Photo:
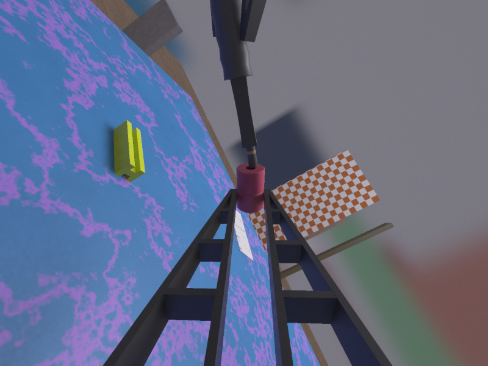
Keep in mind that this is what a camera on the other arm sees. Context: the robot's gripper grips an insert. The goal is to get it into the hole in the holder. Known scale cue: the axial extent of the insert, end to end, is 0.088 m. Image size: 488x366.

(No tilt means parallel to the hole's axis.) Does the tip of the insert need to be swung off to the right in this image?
No.
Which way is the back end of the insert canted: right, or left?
It's canted left.
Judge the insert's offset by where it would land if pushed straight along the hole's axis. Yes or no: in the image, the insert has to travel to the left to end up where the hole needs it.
Yes
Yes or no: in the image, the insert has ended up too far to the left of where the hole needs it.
No
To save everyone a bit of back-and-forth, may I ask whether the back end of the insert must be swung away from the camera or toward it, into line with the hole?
Toward
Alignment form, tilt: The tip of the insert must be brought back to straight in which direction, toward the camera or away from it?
The tip must be brought back 5° away from the camera.
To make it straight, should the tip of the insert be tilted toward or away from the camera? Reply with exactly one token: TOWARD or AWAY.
AWAY
